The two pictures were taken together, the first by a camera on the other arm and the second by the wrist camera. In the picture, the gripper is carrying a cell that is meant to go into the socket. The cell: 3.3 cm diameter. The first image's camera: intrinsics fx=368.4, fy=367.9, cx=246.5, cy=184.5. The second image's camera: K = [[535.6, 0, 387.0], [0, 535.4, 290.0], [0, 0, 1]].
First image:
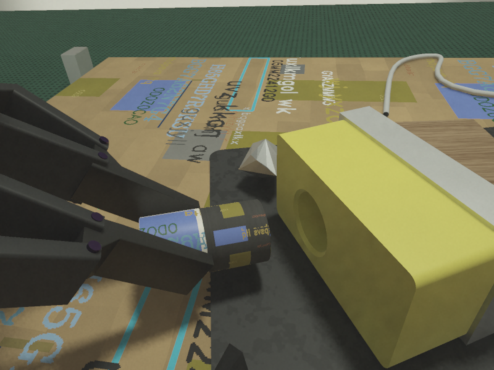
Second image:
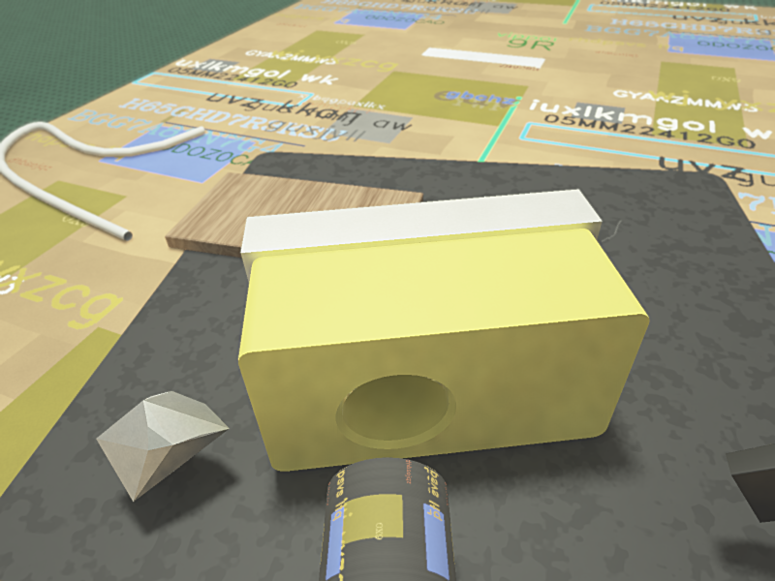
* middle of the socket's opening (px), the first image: [308, 222]
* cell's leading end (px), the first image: [262, 229]
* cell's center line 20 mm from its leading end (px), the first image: [225, 236]
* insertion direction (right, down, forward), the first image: [0.94, -0.24, 0.25]
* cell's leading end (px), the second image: [387, 492]
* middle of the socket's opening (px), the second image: [396, 414]
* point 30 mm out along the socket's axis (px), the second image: [409, 506]
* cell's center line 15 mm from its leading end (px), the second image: [387, 546]
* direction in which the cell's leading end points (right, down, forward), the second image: [0.00, -0.62, 0.79]
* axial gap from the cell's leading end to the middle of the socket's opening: 24.9 mm
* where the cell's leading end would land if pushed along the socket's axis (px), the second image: [379, 417]
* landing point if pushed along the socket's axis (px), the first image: [304, 217]
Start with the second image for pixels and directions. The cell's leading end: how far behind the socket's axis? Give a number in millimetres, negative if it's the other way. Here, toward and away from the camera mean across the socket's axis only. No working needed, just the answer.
0.3
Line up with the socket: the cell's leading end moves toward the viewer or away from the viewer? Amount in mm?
0.3 mm toward
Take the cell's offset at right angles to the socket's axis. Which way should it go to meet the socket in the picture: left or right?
Right
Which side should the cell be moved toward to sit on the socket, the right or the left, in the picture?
right
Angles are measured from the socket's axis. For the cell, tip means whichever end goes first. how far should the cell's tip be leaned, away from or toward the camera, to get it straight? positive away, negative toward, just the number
-3°
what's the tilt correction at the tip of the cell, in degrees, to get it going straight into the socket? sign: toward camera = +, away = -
+3°
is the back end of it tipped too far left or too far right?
left
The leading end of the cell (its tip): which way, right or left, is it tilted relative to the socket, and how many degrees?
Right, 6°
